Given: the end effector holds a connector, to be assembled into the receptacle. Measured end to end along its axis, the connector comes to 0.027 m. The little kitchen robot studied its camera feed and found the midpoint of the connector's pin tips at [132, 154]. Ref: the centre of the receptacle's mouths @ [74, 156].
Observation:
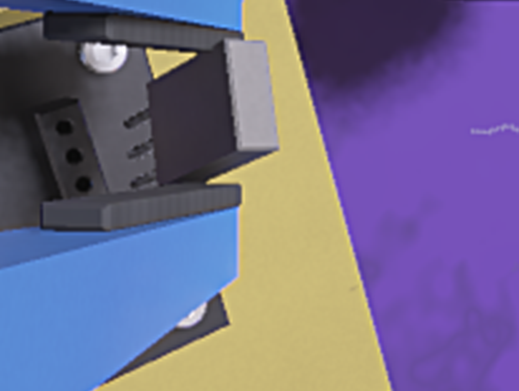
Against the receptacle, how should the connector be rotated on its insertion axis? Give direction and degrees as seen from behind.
Anticlockwise 19.3°
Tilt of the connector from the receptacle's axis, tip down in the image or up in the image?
down
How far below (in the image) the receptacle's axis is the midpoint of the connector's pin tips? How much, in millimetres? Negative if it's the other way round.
-1
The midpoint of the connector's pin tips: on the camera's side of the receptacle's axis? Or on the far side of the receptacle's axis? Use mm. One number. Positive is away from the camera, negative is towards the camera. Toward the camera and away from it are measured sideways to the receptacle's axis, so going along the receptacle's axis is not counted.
3
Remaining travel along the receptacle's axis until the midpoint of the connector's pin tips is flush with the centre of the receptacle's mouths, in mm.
7 mm
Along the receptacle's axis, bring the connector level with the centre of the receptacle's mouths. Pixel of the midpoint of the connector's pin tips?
[105, 149]
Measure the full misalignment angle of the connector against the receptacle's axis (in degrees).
17.7 degrees
